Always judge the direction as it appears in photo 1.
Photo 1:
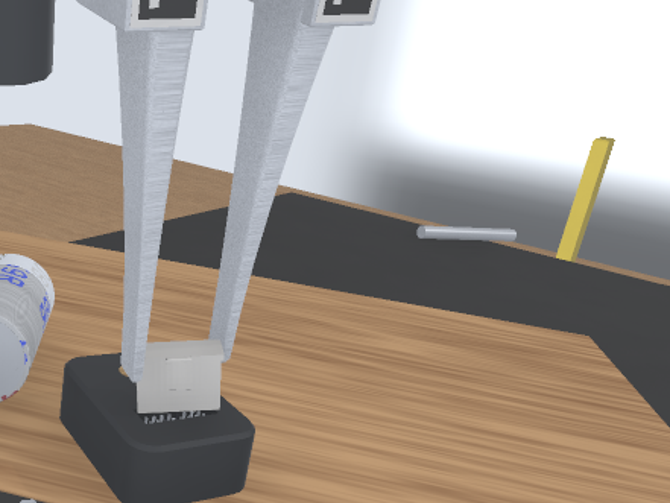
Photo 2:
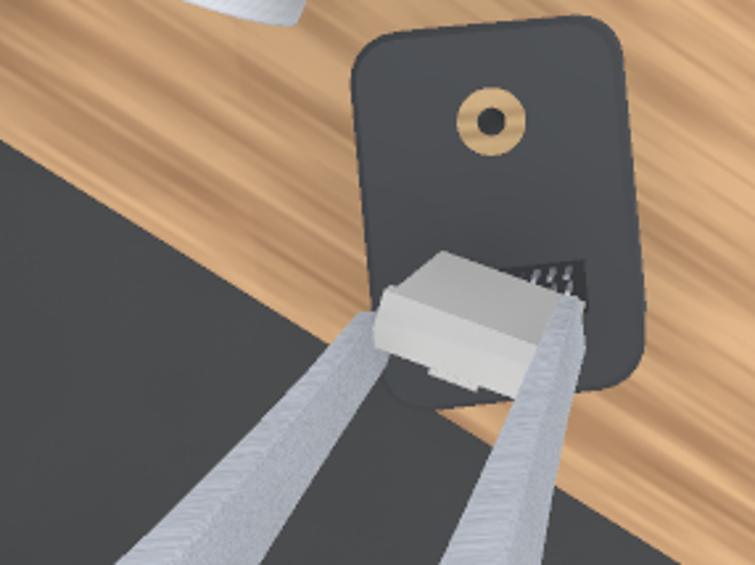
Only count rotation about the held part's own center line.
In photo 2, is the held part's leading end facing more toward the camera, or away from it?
away
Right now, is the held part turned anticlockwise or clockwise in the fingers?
clockwise
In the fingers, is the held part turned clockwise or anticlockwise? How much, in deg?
clockwise, 23°
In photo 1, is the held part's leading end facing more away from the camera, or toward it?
away
